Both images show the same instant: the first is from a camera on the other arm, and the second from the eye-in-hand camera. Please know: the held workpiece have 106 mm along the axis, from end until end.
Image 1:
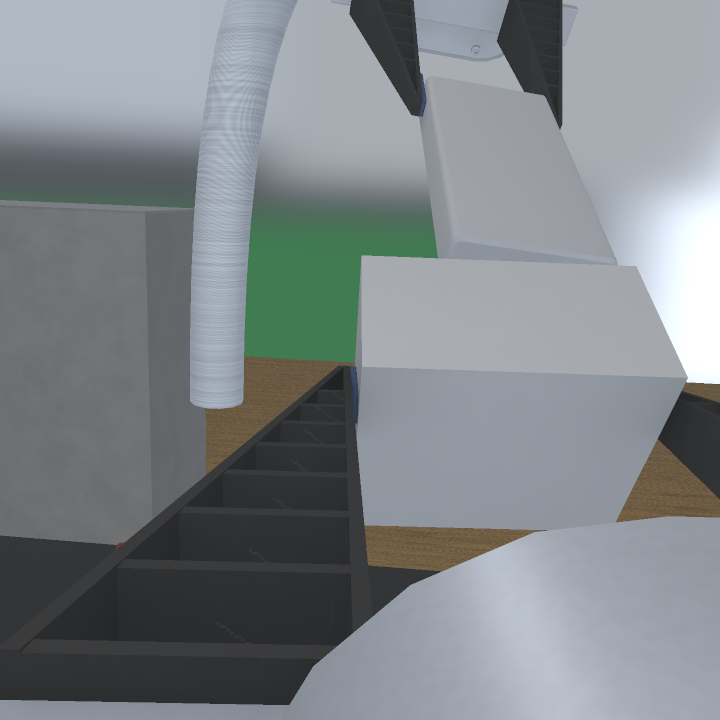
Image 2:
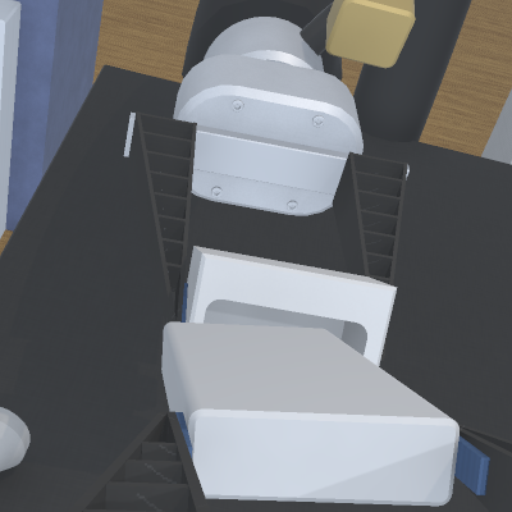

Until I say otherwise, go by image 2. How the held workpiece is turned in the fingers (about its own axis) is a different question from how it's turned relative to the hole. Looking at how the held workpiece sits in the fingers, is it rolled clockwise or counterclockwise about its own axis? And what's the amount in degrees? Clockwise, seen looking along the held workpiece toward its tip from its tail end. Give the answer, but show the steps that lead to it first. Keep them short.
Across its tip, its midline runs from (166, 349) to (323, 355)
Square in the fingers, that would run from (166, 349) to (323, 355)
So it's rolled about 0°
Answer: 0°
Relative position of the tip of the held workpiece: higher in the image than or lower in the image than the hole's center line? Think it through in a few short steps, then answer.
Tip at (245, 352), hole at (283, 343)
Gap along the axis ≈ 27.0 mm
Pushed straight in, it lands at (234, 337)
Its miss has a component of 6.4 px toward the top of the picture
Scale that way ≈ 3.2 px/mm
Offset = 6.4 / 3.2 = 2.0 mm
Answer: Higher
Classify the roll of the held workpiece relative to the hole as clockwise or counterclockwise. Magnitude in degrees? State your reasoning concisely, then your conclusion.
Across its tip, its midline runs from (166, 349) to (323, 355)
Matched to the hole, that would run from (167, 339) to (322, 365)
So it's rolled about 7° counterclockwise
Answer: 7° counterclockwise
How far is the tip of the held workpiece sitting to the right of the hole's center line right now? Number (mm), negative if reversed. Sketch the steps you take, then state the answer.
Tip at (245, 352), hole at (283, 343)
Gap along the axis ≈ 27.0 mm
Pushed straight in, it lands at (234, 337)
Its miss has a component of 49.2 px left
Scale that way ≈ 3.22 px/mm
Offset = 49.2 / 3.22 = 15.3 mm
Answer: -15.3
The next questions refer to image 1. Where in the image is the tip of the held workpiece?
(529, 273)
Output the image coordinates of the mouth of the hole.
(485, 334)
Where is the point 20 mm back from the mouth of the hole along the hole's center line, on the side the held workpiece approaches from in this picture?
(476, 284)
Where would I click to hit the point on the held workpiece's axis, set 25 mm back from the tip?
(514, 222)
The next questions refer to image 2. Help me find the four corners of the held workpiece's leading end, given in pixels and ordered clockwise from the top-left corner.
(167, 324), (325, 331), (321, 379), (164, 373)
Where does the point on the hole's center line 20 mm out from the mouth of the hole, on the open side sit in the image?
(294, 354)
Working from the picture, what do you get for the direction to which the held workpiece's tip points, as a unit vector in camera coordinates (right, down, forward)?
[-0.04, -0.22, 0.97]
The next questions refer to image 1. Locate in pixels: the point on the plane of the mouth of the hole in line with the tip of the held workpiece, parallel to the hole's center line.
(547, 339)
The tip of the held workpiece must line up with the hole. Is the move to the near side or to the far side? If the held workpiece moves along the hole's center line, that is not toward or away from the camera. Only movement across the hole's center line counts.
Near side
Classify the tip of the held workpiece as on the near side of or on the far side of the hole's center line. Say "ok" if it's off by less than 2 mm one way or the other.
Far side
